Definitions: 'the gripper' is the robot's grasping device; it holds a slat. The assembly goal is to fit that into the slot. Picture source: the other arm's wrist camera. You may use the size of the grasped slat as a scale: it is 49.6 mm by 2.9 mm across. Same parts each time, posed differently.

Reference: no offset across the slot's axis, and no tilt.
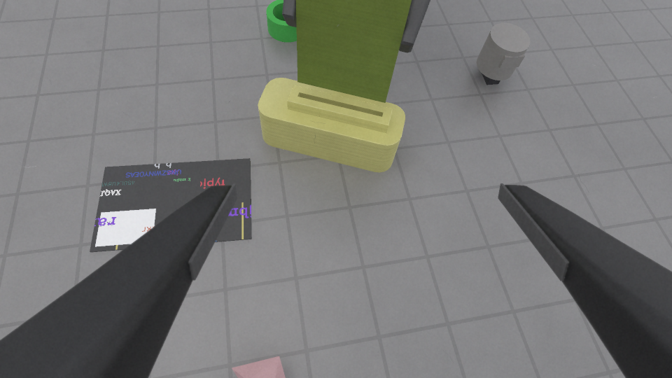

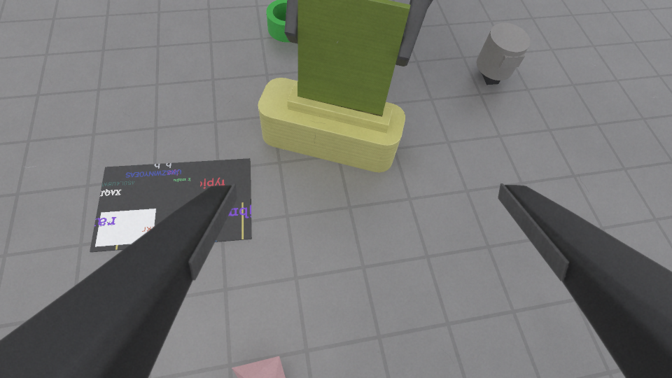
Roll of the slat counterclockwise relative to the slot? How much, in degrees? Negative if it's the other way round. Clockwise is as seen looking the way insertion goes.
+1

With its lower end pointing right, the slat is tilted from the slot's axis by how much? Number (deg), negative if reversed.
-1
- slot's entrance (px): (340, 104)

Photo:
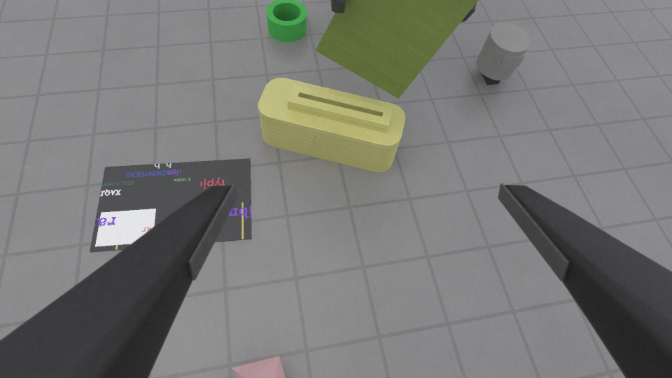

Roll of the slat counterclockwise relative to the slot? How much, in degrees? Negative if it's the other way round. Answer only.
-1

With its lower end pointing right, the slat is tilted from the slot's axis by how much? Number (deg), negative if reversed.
-22
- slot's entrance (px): (340, 104)

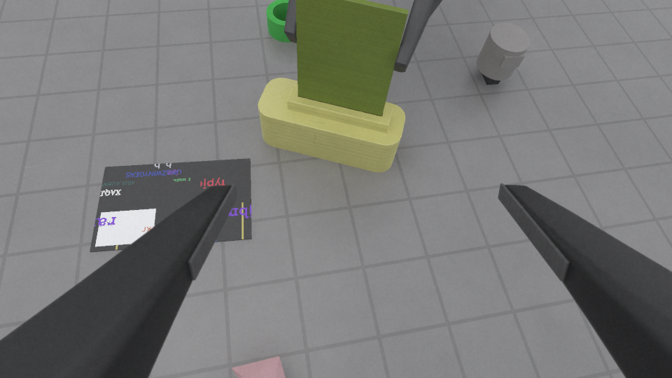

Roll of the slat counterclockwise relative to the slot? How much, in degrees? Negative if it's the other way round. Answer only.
0

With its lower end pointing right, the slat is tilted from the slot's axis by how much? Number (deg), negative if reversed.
0
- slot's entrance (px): (340, 104)

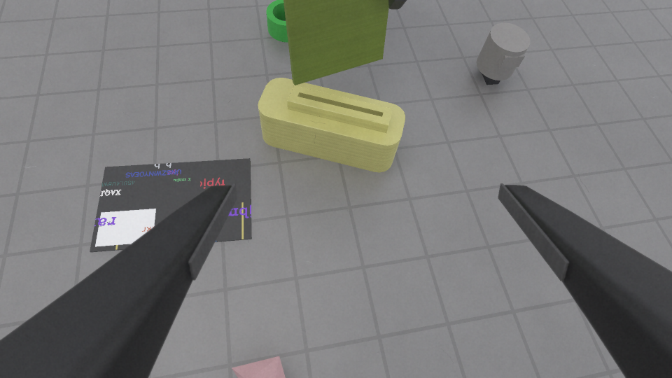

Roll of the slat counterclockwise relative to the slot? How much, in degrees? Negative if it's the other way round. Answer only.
+38

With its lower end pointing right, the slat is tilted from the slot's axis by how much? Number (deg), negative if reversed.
+4
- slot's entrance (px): (340, 104)

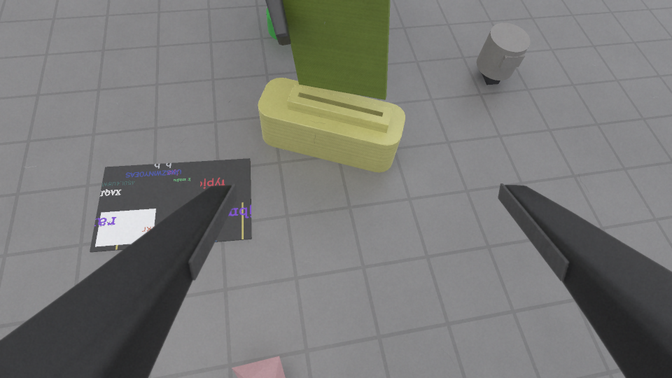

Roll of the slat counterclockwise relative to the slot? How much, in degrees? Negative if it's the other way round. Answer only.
-4

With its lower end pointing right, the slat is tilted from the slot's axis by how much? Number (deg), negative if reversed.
+8
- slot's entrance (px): (340, 104)

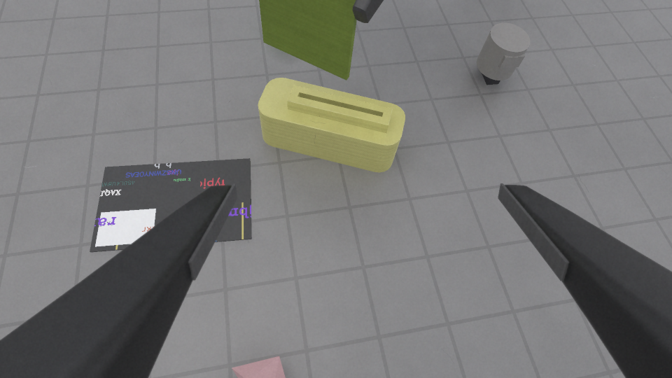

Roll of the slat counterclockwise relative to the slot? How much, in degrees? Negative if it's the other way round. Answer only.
-15

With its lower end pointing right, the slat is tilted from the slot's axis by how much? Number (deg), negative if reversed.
0
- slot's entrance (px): (340, 104)

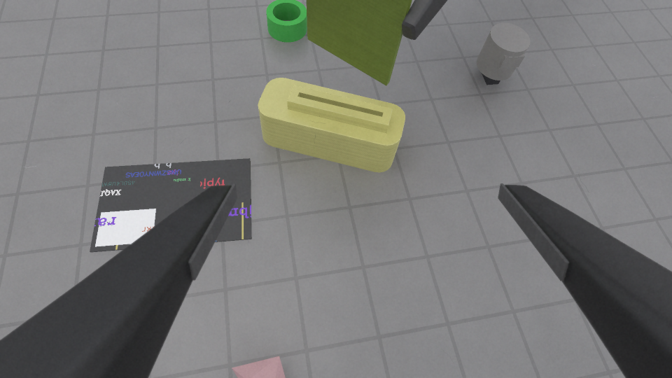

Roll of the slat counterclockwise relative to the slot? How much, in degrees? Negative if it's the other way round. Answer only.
-20

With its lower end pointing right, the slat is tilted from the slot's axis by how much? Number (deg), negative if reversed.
+1
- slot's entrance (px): (340, 104)
